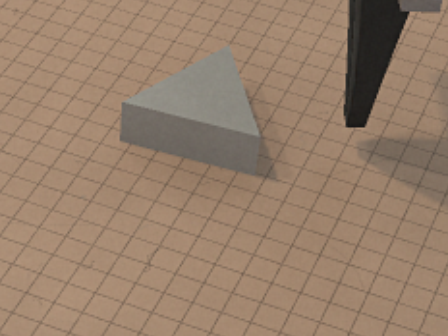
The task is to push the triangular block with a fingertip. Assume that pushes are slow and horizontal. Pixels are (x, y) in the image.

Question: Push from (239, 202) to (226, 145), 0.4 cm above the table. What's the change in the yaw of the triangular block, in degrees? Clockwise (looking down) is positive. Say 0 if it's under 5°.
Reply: -25

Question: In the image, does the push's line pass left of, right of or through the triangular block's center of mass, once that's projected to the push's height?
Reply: Right of it

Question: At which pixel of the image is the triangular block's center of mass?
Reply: (201, 113)

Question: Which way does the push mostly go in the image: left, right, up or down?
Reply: up
